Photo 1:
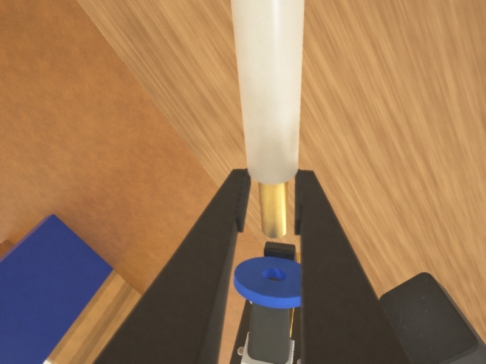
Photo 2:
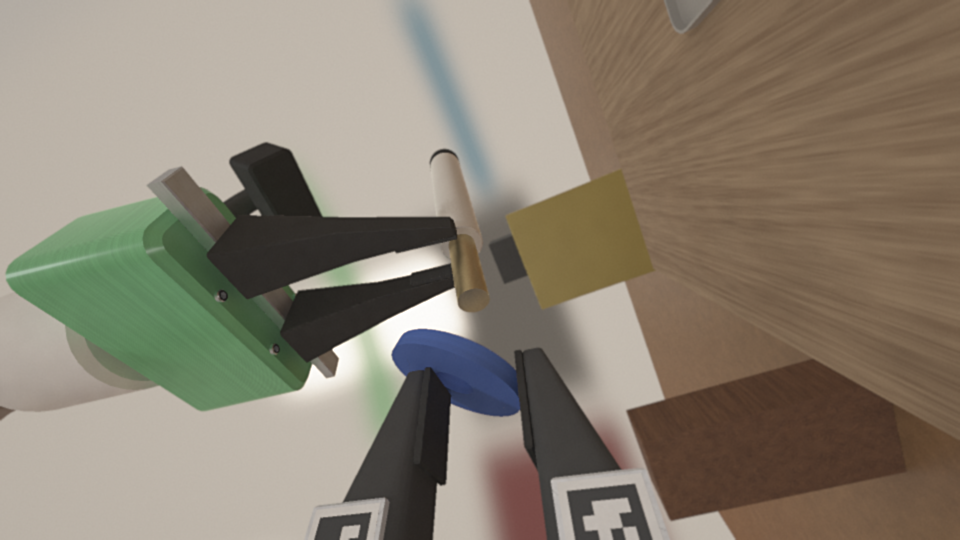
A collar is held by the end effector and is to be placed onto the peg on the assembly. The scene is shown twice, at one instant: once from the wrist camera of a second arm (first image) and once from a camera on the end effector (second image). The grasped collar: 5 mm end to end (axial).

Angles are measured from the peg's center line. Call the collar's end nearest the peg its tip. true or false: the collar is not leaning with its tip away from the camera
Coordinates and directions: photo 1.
false
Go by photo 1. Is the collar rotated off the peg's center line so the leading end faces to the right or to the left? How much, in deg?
right, 7°
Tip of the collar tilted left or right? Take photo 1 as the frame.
Right
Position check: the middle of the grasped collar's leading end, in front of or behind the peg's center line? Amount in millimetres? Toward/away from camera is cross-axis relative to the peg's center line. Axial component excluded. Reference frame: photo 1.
in front, 8 mm
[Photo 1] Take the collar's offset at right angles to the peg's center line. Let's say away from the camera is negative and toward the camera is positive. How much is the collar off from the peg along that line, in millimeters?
+8 mm
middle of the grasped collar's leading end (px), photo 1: (275, 274)
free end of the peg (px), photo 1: (274, 227)
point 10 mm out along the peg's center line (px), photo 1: (274, 241)
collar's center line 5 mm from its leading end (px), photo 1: (274, 283)
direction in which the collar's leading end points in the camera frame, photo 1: [0.06, -0.98, -0.21]
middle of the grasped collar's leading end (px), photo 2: (460, 367)
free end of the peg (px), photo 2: (473, 300)
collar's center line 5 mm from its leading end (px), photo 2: (453, 382)
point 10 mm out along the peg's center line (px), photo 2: (477, 321)
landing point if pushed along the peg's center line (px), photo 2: (451, 306)
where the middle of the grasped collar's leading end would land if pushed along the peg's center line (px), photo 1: (274, 242)
